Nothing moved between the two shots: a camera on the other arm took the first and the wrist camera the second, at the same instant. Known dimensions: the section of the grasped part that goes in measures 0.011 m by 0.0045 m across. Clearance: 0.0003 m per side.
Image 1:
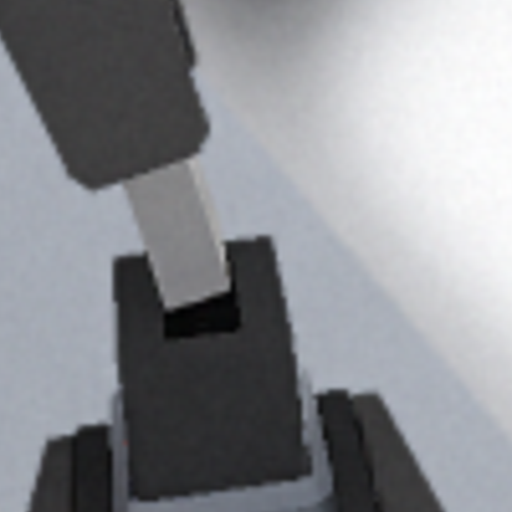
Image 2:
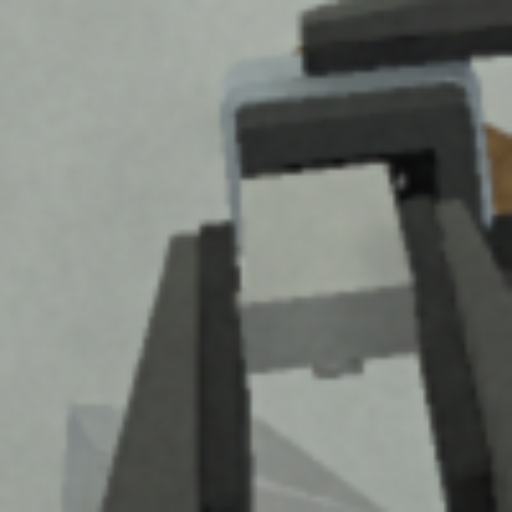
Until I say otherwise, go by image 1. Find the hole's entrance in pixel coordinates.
[199, 298]
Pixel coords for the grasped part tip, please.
[195, 268]
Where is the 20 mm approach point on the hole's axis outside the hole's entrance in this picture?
[164, 18]
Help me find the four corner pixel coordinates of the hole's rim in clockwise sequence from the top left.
[157, 268], [231, 258], [243, 330], [164, 341]
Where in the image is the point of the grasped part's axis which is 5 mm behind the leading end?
[173, 204]
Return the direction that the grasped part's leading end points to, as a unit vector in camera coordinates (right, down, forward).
[0.28, 0.91, 0.29]
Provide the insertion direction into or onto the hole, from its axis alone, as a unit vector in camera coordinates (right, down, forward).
[0.09, 0.96, 0.27]
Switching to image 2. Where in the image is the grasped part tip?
[315, 198]
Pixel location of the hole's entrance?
[362, 191]
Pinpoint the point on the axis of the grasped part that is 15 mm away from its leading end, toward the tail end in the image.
[327, 286]
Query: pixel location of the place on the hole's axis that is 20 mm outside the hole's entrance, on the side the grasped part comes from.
[375, 256]
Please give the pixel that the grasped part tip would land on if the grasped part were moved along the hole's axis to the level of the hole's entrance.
[315, 196]
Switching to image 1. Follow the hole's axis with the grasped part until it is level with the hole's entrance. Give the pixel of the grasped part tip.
[196, 276]
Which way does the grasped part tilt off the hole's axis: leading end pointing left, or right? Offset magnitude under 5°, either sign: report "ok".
right
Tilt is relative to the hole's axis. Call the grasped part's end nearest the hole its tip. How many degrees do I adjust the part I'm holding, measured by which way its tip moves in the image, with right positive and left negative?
-11°
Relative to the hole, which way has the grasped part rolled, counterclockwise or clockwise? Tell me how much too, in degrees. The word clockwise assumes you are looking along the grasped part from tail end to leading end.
0°
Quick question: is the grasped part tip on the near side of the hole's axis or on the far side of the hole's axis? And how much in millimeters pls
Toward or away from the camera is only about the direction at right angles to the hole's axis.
3.6 mm to the far side
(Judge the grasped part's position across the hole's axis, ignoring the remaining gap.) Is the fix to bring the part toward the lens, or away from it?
Toward the lens, 3.6 mm.
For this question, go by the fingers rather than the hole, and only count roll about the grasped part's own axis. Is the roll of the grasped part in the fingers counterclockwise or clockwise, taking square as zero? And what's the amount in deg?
0°
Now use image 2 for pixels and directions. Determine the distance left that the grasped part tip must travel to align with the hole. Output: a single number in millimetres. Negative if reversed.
-3.6
